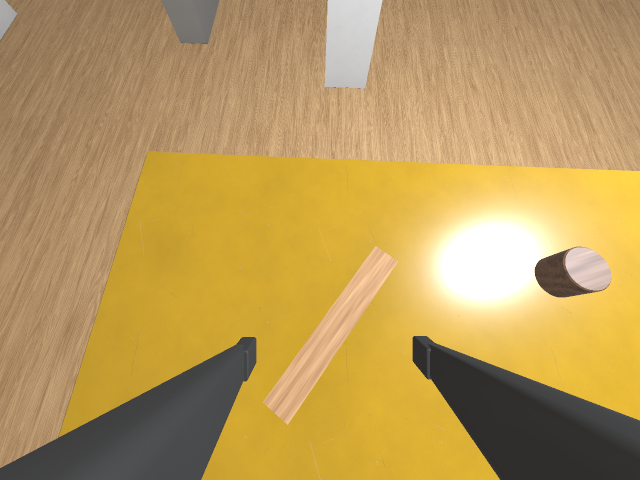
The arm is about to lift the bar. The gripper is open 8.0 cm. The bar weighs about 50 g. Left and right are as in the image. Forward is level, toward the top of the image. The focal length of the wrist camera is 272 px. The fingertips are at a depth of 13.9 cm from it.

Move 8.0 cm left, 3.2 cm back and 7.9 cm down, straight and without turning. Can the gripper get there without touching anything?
No

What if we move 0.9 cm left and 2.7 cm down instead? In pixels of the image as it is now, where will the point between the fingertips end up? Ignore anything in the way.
[317, 348]

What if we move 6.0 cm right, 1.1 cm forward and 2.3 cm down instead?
[429, 329]

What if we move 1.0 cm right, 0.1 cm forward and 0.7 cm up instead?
[356, 346]

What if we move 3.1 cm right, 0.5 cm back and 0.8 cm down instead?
[392, 358]

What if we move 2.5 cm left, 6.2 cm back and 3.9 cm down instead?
[287, 466]

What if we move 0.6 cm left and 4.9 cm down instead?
[320, 347]

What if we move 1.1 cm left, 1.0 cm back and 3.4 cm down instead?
[313, 364]
